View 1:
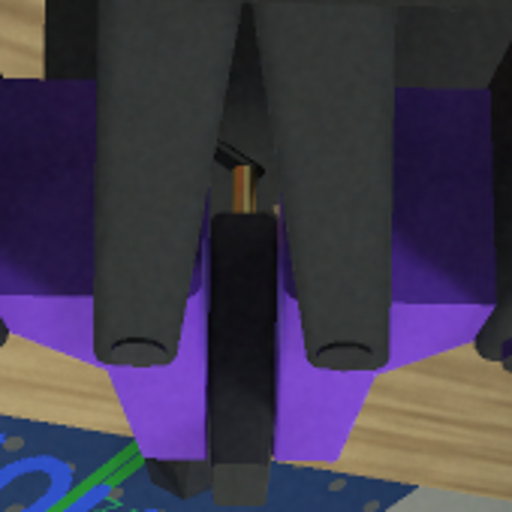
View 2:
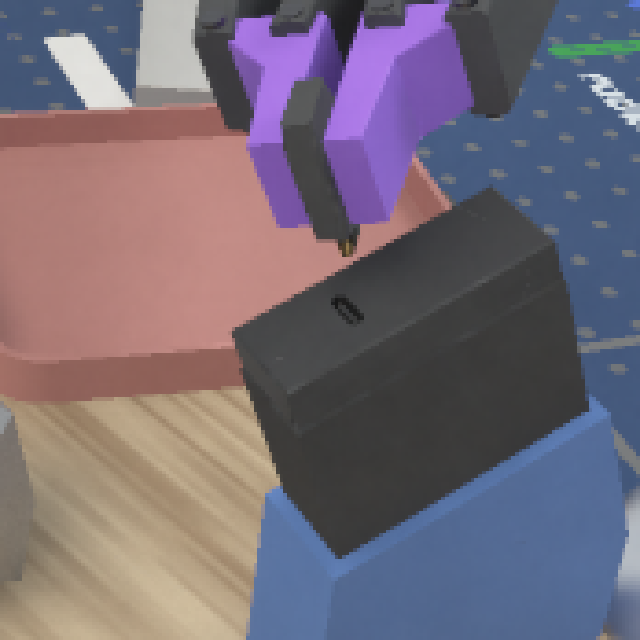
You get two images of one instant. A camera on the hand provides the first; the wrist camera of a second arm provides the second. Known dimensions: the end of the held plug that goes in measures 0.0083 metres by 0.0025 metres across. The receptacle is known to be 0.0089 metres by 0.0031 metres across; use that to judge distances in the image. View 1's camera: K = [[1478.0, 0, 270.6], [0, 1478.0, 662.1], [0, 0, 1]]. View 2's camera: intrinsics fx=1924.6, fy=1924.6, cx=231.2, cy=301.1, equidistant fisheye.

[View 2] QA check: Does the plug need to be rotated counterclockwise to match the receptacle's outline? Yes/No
Yes
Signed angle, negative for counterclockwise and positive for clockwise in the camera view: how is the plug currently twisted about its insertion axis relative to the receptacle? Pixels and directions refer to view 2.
42.3°
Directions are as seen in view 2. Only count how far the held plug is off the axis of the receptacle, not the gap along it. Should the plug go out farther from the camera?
No
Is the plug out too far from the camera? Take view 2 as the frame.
Yes
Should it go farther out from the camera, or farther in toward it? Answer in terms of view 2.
Farther in toward the camera, 7 mm.
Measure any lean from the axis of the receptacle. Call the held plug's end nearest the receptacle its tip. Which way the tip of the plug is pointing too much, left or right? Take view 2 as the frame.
It points too much to the right.
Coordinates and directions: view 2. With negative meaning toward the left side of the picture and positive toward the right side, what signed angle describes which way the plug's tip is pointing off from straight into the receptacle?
+2.8°
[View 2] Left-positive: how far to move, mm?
4 mm
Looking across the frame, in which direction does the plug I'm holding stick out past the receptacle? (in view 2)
To the right.
